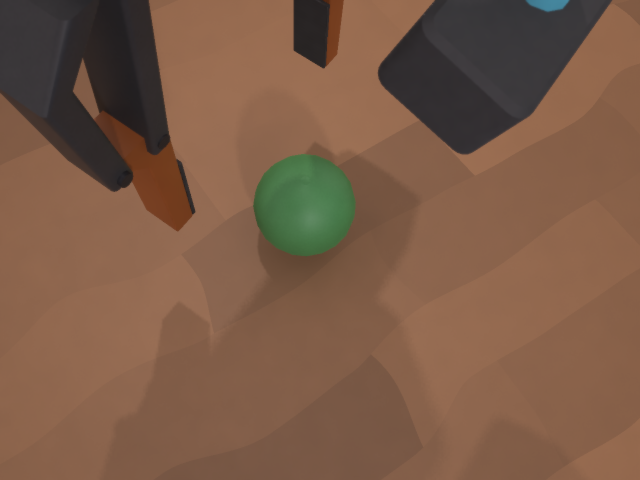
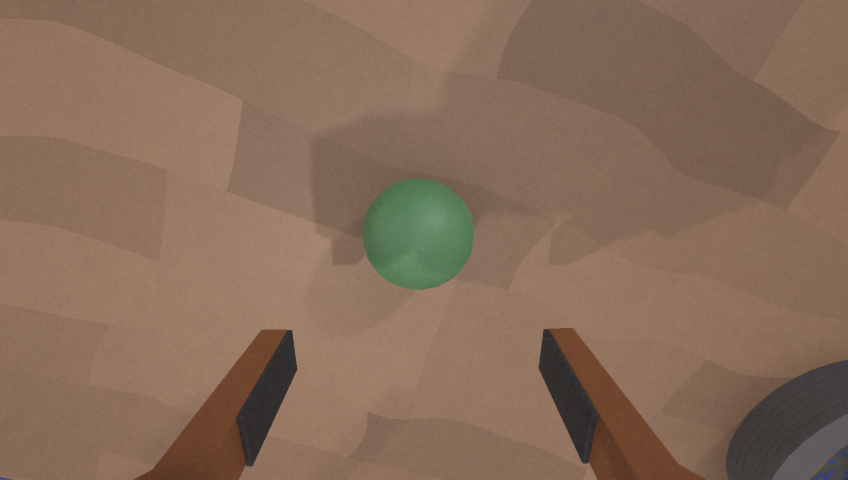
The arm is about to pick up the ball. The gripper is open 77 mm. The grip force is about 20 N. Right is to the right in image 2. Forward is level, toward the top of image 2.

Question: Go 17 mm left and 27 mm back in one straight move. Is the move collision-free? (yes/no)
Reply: yes
